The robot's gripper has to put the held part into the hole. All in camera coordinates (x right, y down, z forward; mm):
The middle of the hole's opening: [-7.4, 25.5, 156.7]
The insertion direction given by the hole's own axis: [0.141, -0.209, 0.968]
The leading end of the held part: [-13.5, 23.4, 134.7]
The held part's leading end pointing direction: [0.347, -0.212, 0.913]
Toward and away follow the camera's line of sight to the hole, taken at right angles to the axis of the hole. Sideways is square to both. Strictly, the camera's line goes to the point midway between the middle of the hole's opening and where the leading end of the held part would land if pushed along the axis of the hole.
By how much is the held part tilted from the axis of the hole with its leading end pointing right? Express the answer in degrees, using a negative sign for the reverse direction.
10

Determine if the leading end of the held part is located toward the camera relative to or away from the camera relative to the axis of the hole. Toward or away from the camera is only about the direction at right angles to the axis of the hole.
Toward

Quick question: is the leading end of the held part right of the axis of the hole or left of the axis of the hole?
Left

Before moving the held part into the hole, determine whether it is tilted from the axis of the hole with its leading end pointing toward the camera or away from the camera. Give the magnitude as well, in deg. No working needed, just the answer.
7 degrees toward
